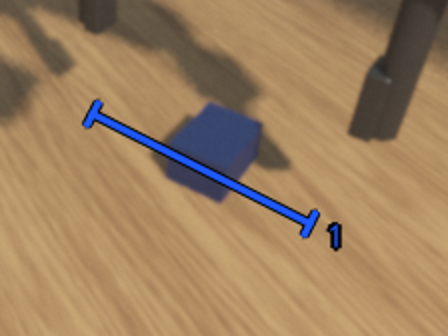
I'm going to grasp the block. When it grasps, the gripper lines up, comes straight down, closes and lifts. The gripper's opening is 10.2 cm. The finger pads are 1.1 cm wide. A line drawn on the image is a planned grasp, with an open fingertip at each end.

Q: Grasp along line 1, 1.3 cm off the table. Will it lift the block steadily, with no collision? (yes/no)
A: yes
